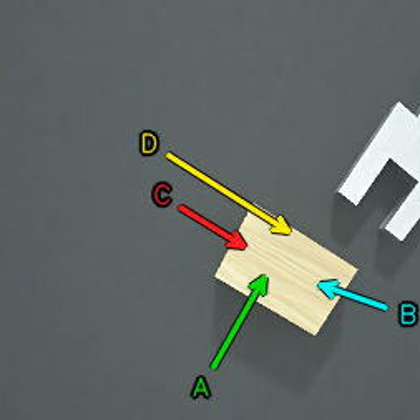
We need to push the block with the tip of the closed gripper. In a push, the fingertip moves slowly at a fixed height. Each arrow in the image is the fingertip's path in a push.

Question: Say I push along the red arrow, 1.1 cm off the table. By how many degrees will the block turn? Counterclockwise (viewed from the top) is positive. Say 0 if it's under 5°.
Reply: 0
